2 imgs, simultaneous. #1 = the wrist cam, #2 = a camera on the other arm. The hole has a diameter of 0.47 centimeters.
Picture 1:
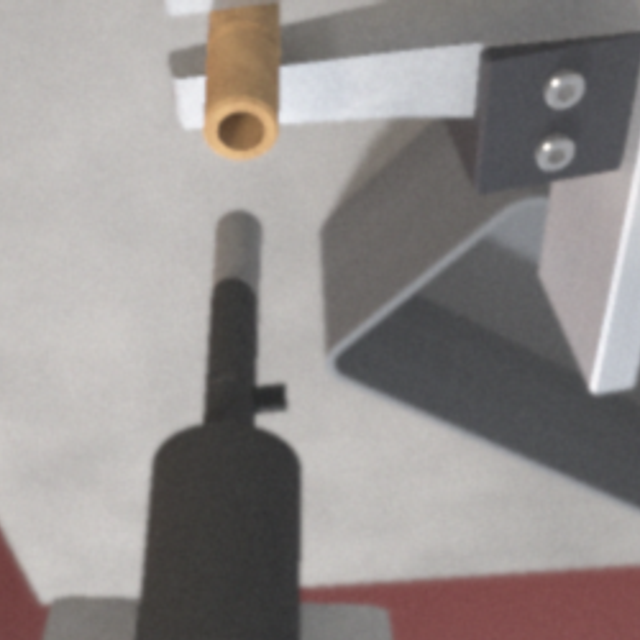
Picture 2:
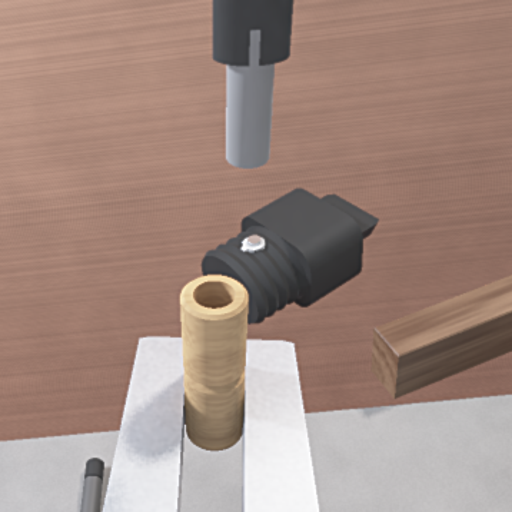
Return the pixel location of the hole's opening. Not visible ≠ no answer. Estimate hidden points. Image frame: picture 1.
[241, 131]

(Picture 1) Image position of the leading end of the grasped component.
[239, 227]

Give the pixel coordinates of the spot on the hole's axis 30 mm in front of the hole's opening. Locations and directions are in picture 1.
[234, 360]

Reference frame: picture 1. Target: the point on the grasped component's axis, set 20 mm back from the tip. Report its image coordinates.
[230, 398]

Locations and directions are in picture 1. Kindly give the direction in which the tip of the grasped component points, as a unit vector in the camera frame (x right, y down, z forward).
[0.06, -0.83, 0.56]

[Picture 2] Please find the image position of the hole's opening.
[214, 294]

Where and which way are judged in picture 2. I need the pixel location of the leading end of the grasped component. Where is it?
[247, 157]

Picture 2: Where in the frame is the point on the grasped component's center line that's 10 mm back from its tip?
[251, 52]

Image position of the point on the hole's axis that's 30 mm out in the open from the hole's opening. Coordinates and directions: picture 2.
[213, 17]

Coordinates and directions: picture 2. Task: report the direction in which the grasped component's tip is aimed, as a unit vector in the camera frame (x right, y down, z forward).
[0.02, 0.73, 0.68]

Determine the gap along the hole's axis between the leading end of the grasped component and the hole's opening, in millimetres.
17 mm

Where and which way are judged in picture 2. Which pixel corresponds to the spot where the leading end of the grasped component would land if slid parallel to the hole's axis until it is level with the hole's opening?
[243, 296]

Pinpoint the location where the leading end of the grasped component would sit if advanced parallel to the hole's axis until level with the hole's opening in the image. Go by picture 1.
[242, 103]

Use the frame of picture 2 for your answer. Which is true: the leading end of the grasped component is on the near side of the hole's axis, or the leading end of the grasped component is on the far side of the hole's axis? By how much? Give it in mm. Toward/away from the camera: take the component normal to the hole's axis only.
0 mm

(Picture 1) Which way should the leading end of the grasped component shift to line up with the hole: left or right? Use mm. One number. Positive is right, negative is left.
0

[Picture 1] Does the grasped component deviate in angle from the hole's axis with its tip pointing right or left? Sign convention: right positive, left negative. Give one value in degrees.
1
